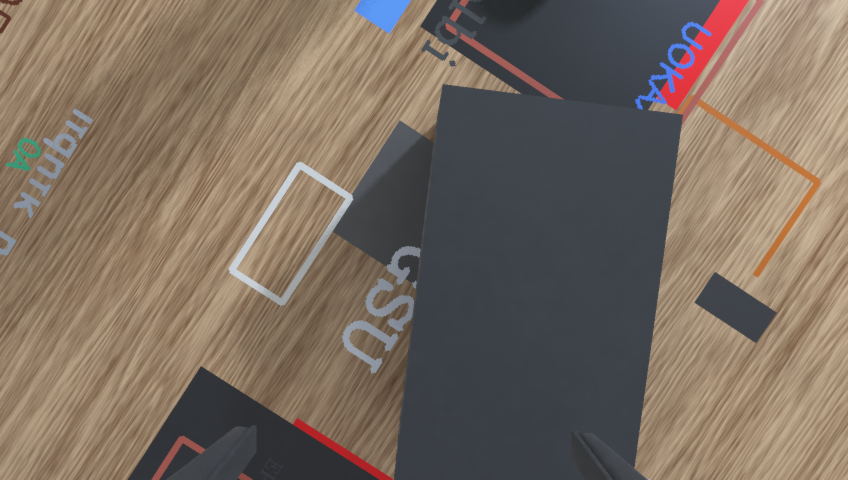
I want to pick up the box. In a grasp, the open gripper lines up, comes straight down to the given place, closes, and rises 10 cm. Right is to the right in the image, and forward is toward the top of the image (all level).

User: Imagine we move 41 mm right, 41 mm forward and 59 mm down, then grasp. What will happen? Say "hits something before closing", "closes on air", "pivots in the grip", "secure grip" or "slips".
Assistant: secure grip

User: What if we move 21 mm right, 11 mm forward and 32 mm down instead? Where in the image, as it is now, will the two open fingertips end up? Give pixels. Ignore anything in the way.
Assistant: (341, 372) and (603, 377)
